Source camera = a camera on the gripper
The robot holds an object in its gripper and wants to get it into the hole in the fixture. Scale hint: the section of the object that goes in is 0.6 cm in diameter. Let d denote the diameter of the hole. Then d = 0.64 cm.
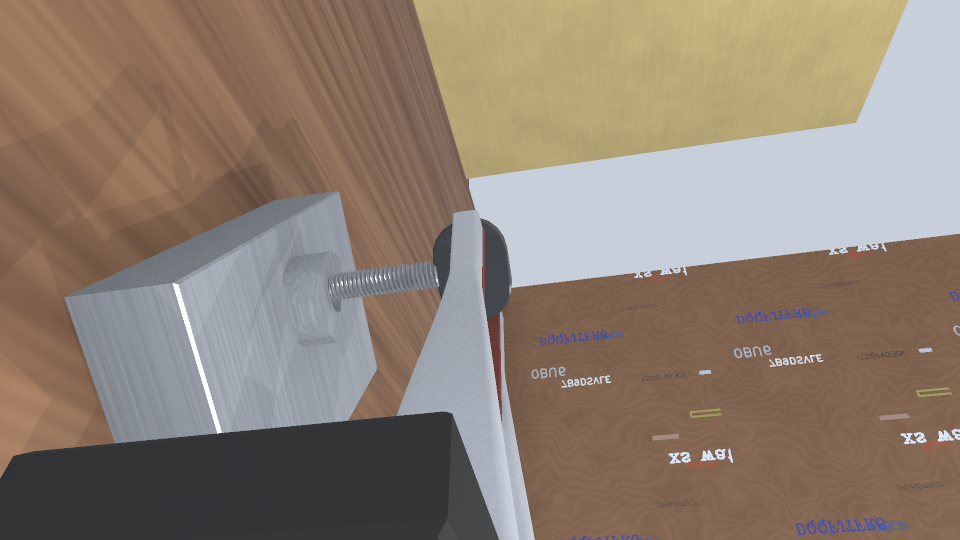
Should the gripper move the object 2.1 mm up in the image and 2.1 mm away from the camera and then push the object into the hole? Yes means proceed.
No. That move goes the wrong way. Move the object 2.1 mm down in the image and 2.1 mm away from the camera. Then slide it straight in.
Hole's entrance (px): [336, 296]
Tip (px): [332, 287]
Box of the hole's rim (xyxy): [331, 281, 342, 311]
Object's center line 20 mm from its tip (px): [424, 275]
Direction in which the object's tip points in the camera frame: [-0.98, 0.12, 0.13]
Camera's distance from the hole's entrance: 14.3 cm
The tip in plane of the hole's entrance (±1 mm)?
Yes
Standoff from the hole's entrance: 0.2 mm
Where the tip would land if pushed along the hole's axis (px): [332, 287]
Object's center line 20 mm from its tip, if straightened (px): [424, 275]
